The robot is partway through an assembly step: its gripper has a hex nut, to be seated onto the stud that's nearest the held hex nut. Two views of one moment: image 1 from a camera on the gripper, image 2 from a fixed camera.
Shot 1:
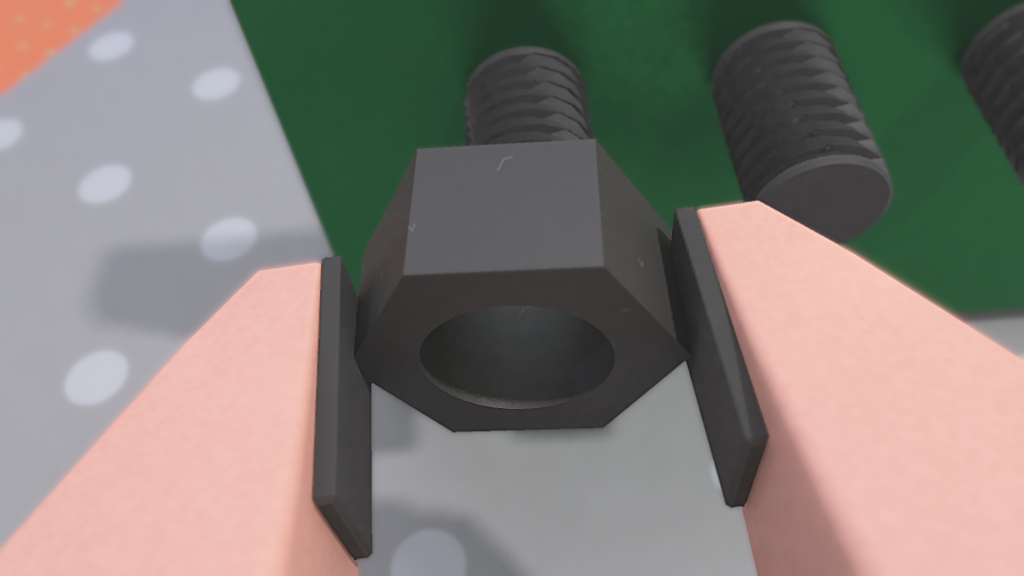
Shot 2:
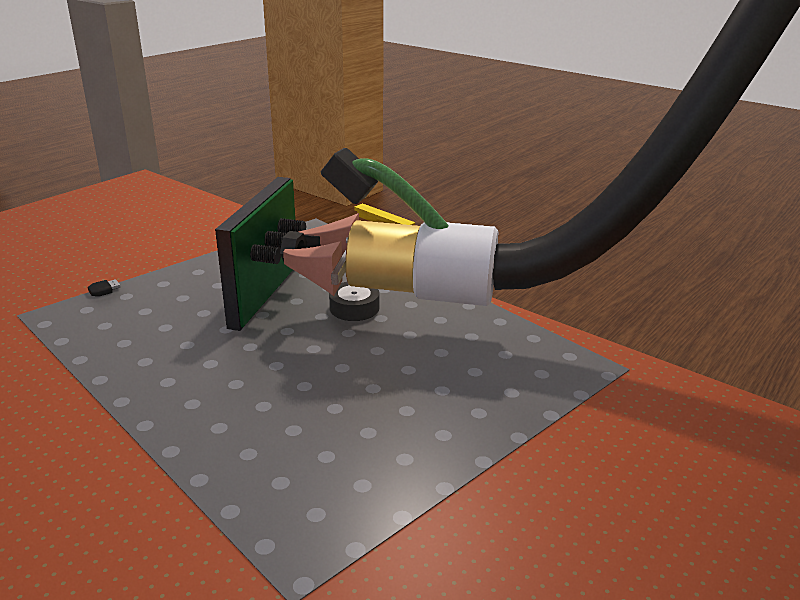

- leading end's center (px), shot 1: (518, 240)
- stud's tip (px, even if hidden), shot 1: (535, 235)
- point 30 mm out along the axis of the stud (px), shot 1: (554, 485)
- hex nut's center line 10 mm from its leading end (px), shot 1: (517, 327)
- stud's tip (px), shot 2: (278, 255)
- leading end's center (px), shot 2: (286, 246)
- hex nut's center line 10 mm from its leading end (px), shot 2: (296, 248)
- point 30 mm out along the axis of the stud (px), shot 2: (309, 259)
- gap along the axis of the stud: 9.7 mm
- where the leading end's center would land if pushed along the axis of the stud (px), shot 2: (276, 245)
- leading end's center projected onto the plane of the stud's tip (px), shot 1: (513, 167)
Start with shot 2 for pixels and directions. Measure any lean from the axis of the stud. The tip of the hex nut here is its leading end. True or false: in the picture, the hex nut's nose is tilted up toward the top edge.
True
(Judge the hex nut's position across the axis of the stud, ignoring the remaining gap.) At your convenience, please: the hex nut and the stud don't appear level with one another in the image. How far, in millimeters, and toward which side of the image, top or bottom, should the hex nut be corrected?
Toward the bottom, 9.0 mm
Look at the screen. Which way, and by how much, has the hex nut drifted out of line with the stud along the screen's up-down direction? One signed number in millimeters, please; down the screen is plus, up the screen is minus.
-9.0 mm
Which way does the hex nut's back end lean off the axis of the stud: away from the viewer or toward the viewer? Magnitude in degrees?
3 degrees toward
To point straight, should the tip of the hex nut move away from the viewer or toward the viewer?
toward
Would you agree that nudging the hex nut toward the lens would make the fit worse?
Yes
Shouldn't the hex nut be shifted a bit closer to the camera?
No
